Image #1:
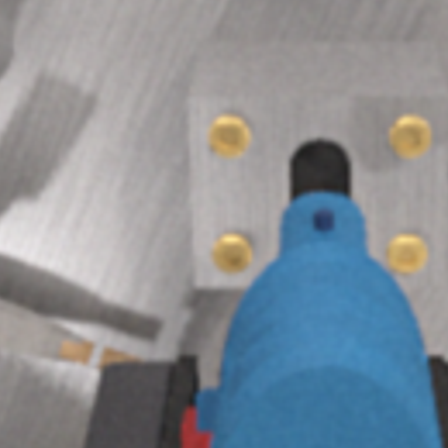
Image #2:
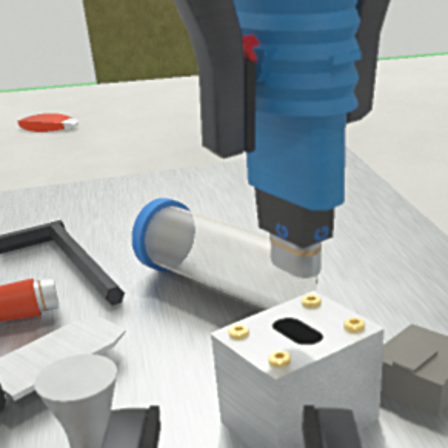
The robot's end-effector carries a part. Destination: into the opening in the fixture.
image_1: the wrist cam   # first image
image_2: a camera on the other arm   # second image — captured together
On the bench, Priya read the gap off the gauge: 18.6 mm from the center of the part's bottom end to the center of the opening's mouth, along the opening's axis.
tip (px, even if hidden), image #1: (321, 247)
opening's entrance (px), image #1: (320, 195)
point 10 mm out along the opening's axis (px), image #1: (320, 222)
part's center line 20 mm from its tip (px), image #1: (322, 314)
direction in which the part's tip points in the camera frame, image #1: [0.00, -0.43, 0.90]
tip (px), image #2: (295, 266)
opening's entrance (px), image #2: (297, 331)
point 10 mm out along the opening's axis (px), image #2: (296, 297)
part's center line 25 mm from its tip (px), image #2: (293, 167)
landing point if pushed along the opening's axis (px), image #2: (297, 331)
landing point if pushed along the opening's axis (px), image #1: (320, 195)
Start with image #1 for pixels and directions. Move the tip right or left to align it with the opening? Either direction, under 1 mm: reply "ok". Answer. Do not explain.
ok
